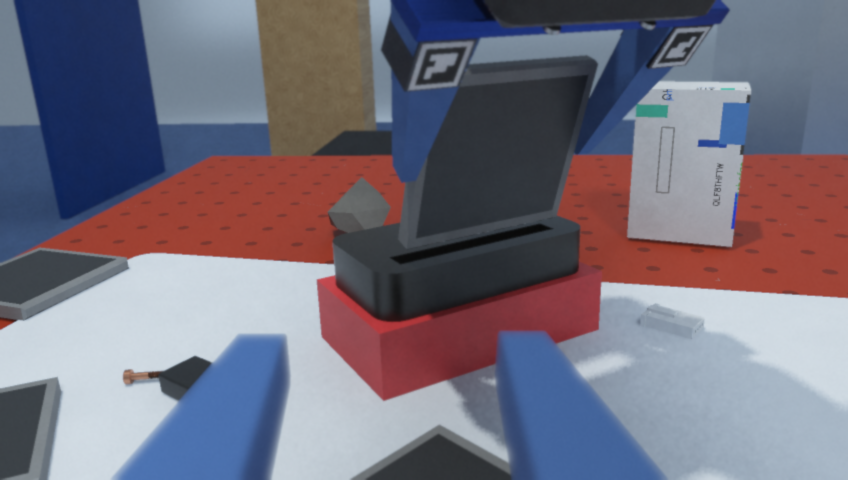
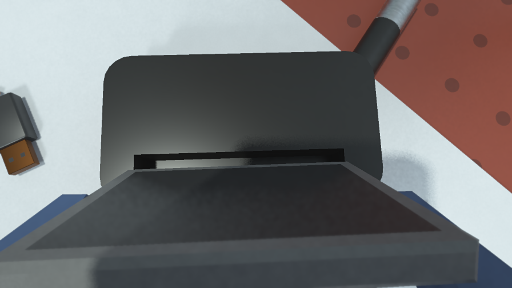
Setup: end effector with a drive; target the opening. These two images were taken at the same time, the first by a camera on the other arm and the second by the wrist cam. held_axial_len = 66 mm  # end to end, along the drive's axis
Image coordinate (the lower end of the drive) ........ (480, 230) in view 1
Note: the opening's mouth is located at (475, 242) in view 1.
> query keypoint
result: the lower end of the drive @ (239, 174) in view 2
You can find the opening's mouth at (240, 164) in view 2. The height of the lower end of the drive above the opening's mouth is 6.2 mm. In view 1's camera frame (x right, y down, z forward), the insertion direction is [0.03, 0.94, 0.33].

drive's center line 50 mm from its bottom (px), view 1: (506, 107)
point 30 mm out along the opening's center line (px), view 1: (474, 166)
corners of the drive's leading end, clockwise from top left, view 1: (402, 243), (545, 213), (551, 218), (407, 249)
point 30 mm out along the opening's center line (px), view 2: (237, 151)
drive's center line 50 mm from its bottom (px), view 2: (239, 234)
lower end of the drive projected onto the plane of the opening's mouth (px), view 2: (240, 176)
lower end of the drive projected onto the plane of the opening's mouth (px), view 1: (481, 245)

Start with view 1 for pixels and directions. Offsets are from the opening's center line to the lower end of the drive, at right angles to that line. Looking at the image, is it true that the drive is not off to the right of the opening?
No

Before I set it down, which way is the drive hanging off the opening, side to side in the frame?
Right

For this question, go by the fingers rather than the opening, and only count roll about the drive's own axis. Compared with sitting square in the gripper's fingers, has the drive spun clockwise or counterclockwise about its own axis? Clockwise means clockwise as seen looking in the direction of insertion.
counterclockwise

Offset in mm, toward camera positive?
3.4 mm

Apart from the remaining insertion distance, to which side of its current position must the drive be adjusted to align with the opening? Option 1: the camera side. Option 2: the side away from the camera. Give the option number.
2

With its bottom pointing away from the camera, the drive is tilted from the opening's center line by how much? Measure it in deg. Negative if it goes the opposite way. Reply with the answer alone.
14

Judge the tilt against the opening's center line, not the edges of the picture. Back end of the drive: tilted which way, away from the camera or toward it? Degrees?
Toward the camera, 14°
